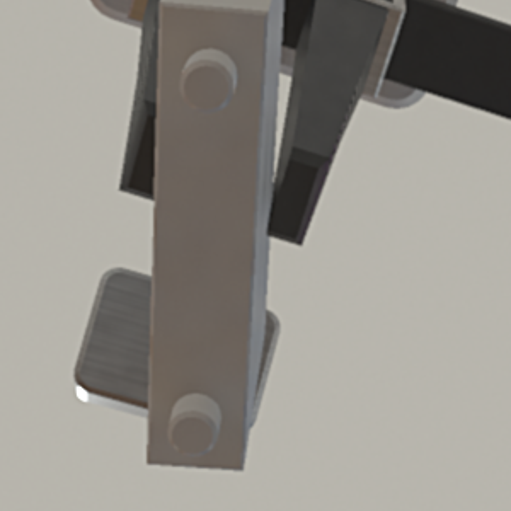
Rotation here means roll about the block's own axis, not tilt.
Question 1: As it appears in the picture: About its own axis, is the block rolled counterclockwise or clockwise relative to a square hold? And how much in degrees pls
counterclockwise, 13°
